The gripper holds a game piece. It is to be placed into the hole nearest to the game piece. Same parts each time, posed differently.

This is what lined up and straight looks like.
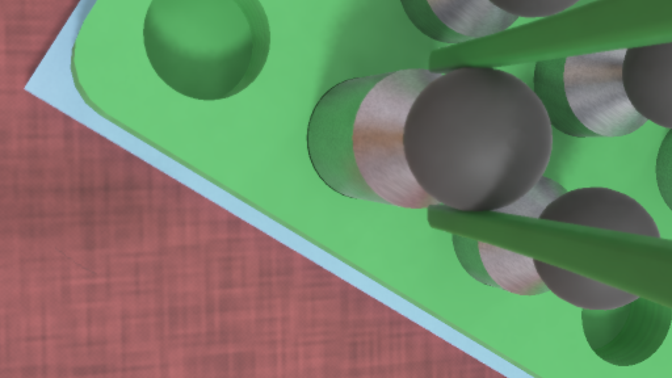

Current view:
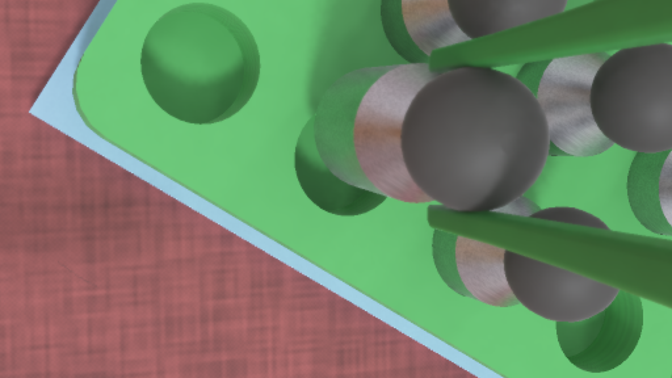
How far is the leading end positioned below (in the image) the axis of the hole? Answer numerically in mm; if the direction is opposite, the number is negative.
-7
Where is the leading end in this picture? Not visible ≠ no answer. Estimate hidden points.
(371, 128)
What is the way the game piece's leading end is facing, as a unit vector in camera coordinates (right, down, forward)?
[-0.25, -0.06, 0.97]
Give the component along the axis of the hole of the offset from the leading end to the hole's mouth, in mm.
11

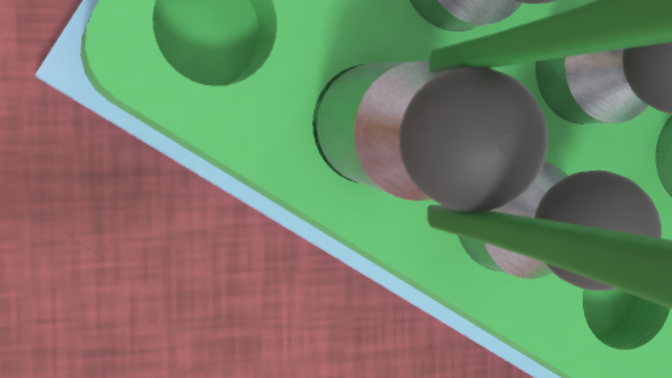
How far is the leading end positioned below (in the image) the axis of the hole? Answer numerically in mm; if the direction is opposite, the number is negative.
0
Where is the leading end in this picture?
(374, 124)
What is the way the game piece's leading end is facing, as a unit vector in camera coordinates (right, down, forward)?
[-0.23, -0.08, 0.97]
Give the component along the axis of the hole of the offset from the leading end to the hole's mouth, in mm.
3

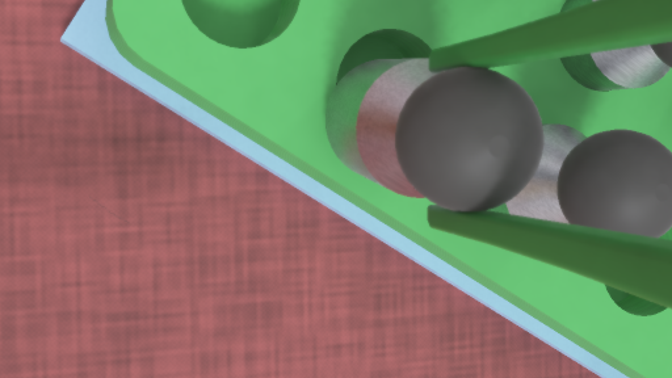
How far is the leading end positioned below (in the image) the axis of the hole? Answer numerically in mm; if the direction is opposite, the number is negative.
6
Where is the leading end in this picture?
(383, 119)
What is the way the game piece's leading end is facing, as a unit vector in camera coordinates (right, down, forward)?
[-0.17, -0.10, 0.98]
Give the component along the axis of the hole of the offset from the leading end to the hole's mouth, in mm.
3

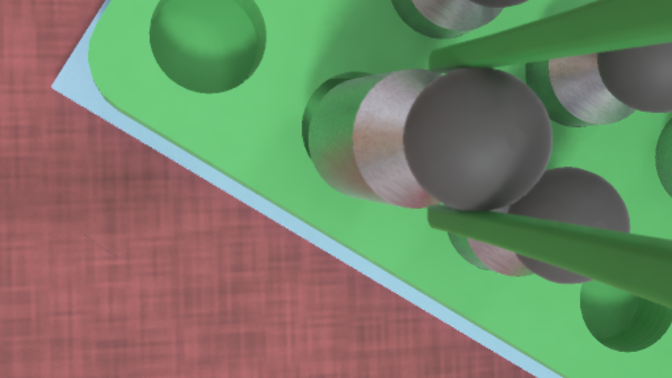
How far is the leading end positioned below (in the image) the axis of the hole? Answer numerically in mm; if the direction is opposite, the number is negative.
2
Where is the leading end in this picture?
(364, 138)
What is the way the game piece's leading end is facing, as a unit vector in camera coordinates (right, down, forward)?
[-0.29, -0.02, 0.96]
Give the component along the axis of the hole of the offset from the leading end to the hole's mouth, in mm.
12

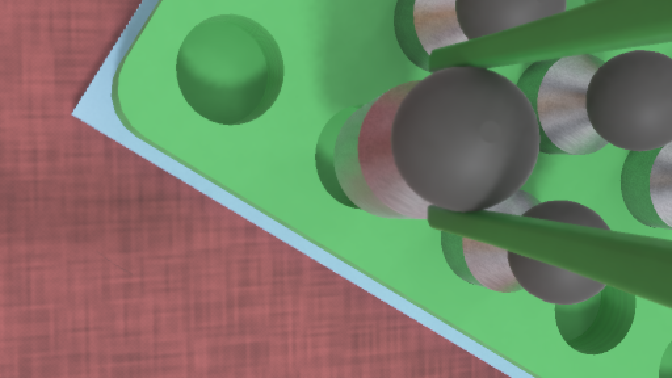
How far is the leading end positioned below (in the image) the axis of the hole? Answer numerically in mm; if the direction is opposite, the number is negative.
0
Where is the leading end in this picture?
(392, 158)
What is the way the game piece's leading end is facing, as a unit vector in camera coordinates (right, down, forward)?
[-0.12, 0.08, 0.99]
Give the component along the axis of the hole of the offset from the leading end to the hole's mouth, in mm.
25
